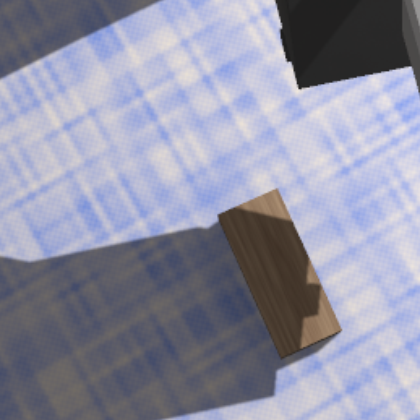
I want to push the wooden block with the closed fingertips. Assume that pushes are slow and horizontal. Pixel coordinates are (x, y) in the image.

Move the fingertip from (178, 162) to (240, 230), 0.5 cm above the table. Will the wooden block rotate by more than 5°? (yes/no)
no
